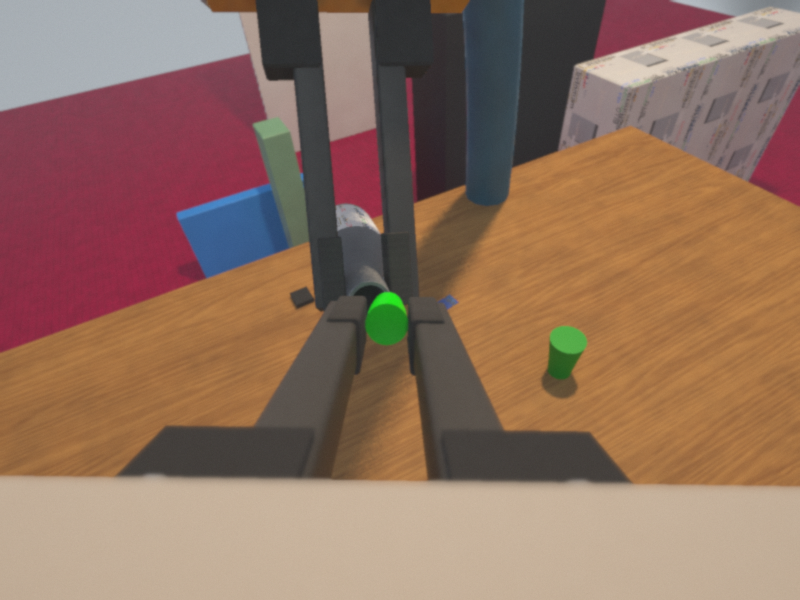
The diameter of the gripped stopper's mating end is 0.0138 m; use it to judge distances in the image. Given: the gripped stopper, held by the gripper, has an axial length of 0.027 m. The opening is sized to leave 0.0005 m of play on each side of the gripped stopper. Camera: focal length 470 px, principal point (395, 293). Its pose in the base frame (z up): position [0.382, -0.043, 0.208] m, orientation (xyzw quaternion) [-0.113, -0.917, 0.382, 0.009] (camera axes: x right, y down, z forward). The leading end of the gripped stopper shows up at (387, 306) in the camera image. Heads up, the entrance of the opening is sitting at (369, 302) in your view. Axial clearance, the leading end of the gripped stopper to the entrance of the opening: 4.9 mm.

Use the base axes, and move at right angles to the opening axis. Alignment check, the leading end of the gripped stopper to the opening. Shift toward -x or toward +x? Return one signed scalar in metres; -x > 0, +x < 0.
-0.006
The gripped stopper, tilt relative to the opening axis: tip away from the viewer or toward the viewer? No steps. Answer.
Away
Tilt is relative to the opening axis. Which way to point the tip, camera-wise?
Toward the camera.
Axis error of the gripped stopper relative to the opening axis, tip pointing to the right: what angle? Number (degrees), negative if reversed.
+6
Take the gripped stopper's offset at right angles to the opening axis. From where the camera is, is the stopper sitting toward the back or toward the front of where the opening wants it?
back
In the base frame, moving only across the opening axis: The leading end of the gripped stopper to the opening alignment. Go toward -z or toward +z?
+z
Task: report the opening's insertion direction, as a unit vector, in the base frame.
[0.00, -0.91, -0.42]
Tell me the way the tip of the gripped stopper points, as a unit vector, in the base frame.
[-0.14, -0.82, -0.55]
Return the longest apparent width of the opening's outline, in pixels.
37 px
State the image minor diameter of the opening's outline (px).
34 px
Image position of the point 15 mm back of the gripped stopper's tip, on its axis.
(387, 316)
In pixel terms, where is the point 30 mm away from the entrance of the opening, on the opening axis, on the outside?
(379, 332)
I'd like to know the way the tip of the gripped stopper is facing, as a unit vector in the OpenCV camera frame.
[0.00, -0.20, 0.98]
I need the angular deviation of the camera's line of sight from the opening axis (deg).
21°
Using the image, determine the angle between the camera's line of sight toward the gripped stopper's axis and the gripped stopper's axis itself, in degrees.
13°
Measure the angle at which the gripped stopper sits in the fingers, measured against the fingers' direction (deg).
0°
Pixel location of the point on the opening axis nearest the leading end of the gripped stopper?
(371, 306)
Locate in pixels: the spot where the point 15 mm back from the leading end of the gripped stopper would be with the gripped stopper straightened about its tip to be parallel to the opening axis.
(394, 321)
